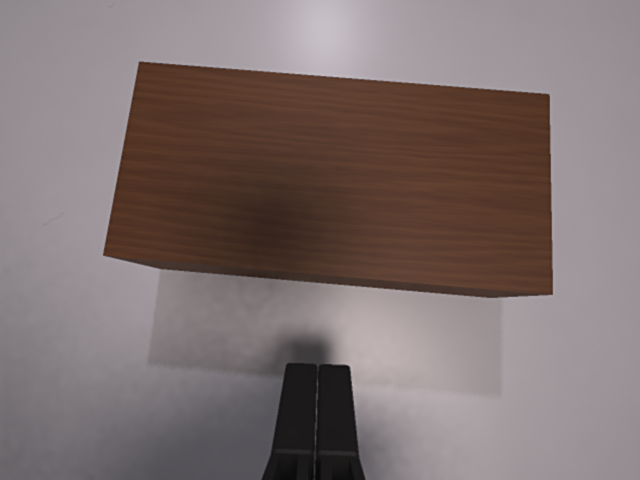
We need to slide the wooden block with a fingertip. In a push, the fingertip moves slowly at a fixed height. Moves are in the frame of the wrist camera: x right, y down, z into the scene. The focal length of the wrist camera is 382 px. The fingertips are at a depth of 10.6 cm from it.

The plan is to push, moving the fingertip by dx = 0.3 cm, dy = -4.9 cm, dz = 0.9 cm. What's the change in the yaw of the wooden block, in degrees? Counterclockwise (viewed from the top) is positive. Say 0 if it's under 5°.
0

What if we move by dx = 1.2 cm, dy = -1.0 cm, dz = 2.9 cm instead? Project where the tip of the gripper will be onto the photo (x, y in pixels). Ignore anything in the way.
(350, 327)

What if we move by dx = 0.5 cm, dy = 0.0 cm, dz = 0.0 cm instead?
(336, 386)

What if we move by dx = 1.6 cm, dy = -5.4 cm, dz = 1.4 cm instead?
(367, 199)

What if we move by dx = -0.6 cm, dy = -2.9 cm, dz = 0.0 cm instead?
(297, 284)

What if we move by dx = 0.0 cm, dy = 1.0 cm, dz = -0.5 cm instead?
(317, 432)
